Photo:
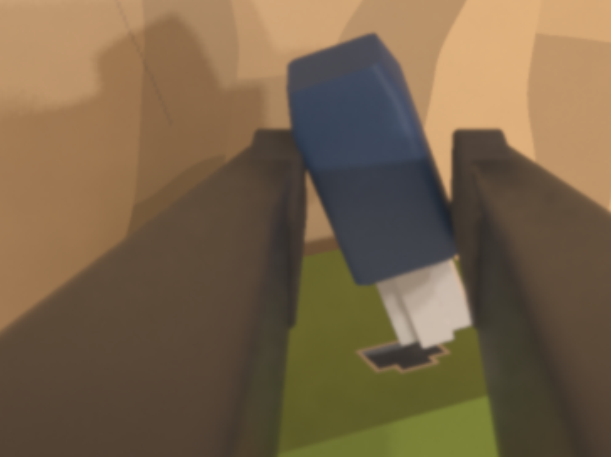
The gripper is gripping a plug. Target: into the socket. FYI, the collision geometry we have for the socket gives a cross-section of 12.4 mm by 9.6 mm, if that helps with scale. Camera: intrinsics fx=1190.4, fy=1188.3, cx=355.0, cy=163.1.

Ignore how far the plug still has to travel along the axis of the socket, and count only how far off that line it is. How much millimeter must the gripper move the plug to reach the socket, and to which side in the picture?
5.5 mm to the left

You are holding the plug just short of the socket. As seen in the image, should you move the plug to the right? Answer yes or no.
No

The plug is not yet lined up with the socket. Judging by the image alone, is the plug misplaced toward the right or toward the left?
Toward the right

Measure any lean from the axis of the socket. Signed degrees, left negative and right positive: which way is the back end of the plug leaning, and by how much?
-16°

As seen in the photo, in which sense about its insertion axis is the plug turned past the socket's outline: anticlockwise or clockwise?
clockwise

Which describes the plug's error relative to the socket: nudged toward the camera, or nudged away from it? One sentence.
It's nudged toward the camera.

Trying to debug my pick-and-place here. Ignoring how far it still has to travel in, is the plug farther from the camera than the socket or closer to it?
Closer

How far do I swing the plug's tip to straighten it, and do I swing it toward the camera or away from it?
12°, toward the camera

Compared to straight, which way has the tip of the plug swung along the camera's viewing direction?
Away from the camera

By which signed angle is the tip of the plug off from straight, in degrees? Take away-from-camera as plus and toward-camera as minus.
+12°
